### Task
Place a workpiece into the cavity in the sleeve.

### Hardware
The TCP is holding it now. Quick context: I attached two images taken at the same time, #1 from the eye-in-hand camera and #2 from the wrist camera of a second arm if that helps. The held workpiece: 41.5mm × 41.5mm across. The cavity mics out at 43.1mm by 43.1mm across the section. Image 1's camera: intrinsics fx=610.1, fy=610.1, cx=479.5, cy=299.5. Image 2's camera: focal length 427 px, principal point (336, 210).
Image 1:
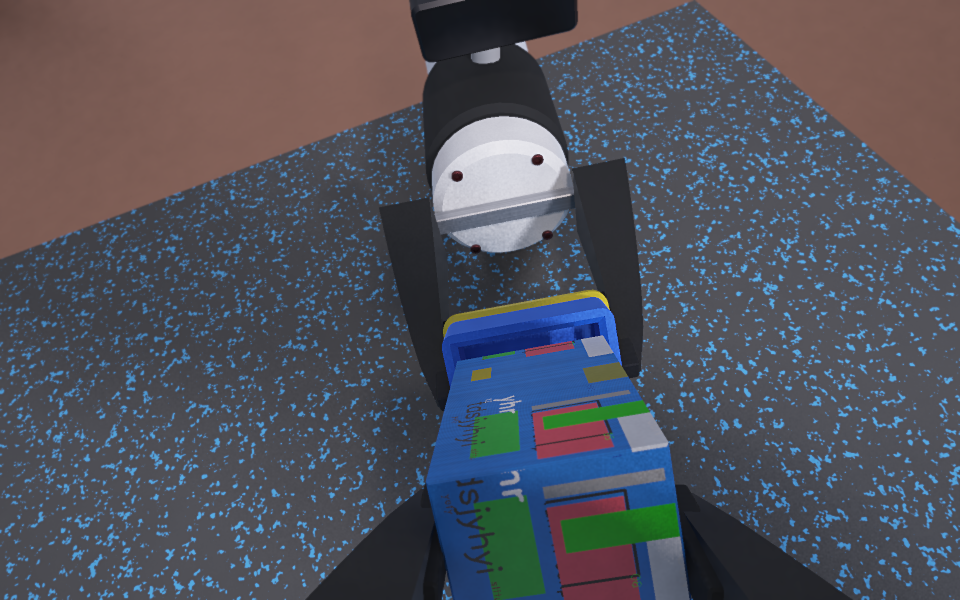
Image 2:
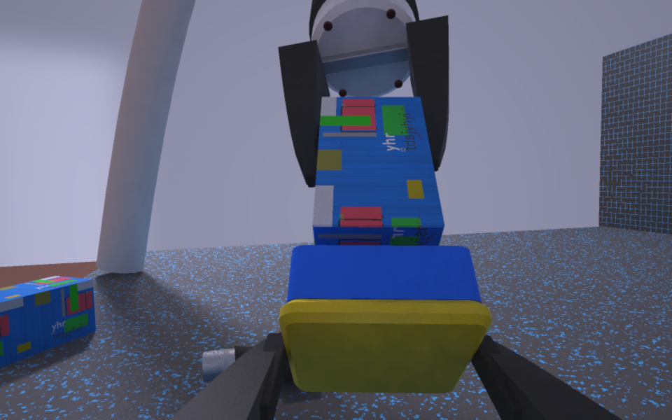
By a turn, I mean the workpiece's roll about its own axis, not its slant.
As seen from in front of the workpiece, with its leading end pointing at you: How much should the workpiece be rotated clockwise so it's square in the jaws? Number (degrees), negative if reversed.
-11
